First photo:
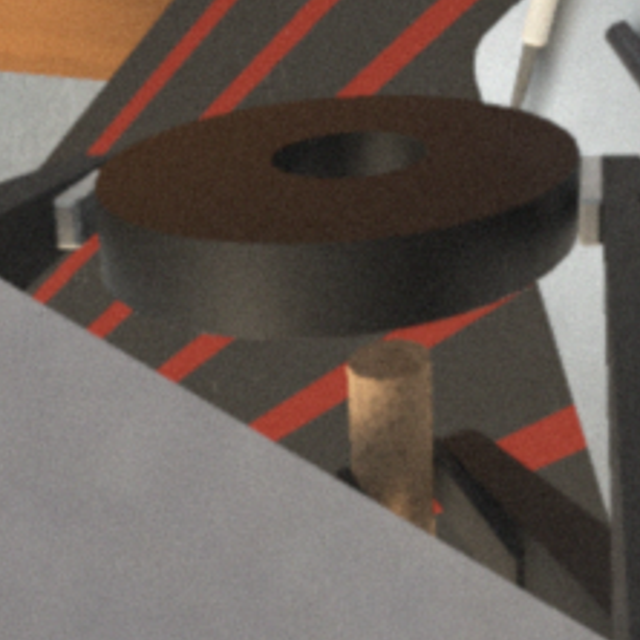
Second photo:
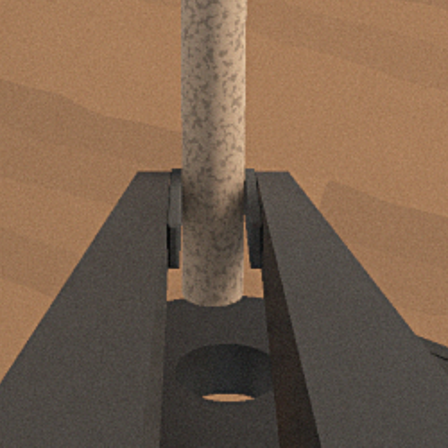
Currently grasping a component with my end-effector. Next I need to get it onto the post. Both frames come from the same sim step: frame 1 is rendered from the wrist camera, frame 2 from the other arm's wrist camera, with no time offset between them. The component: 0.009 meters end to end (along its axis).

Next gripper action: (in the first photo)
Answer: Move the component 3 mm to the right. Then push it straight on.
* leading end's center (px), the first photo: (353, 231)
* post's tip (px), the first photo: (389, 358)
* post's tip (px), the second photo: (212, 291)
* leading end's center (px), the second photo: (228, 371)
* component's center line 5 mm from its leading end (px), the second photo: (227, 401)
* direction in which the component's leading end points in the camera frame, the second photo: [0.00, -0.97, -0.24]
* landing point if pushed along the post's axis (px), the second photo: (228, 283)
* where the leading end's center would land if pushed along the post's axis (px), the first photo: (359, 354)

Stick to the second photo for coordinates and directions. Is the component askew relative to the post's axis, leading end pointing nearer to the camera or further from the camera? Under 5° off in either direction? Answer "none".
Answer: none
